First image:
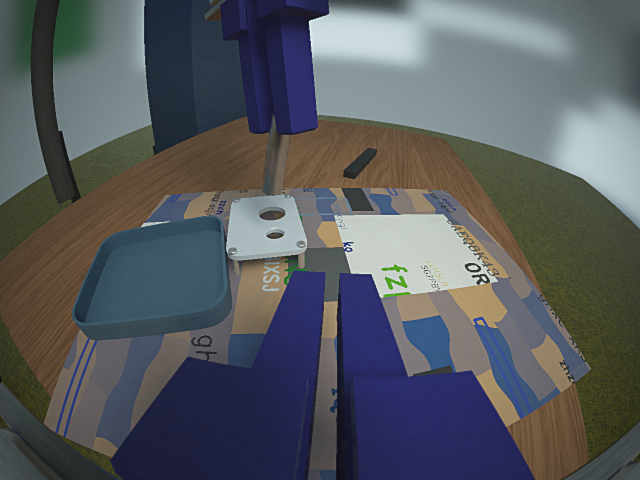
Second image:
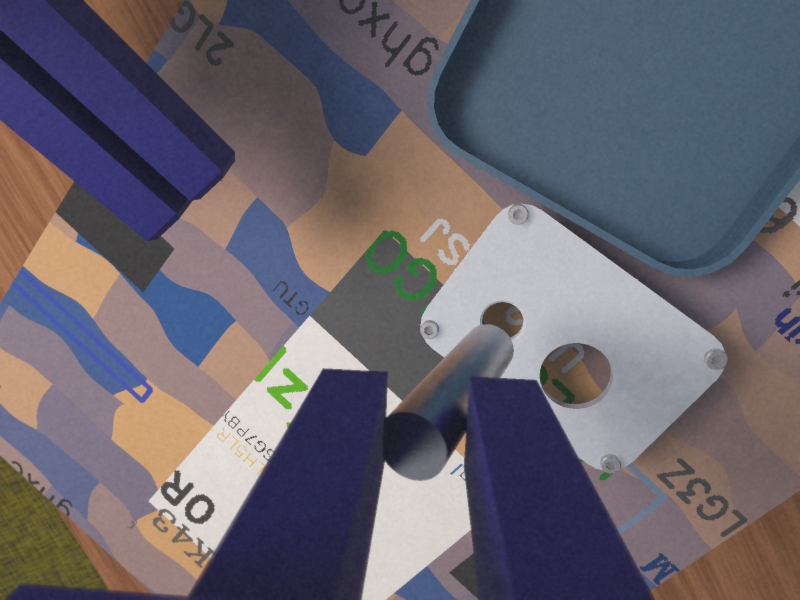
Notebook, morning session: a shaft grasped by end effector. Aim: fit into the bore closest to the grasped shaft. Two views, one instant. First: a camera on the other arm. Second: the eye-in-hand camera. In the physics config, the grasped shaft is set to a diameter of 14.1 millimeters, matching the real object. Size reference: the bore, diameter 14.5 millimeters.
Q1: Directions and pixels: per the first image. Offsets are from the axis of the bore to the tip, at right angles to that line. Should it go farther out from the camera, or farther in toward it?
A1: Farther out from the camera, 5 mm.

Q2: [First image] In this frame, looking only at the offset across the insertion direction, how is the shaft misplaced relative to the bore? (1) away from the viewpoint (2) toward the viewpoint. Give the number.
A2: 2

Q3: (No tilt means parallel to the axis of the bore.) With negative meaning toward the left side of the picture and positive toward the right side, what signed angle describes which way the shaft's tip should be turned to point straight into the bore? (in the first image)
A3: +9.4°

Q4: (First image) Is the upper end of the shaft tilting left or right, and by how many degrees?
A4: Right, 9.4 degrees

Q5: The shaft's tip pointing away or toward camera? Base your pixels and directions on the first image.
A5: away

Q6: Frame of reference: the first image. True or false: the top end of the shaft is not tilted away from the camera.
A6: True

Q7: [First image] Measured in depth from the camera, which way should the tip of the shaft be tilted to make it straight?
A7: Toward the camera

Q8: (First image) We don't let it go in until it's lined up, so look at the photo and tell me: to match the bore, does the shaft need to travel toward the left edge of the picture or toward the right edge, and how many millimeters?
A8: Toward the right edge, 1 mm

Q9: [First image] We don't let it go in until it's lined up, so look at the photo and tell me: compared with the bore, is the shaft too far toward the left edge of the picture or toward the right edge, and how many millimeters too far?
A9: Toward the left edge, 1 mm

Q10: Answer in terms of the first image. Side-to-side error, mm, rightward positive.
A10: -1 mm
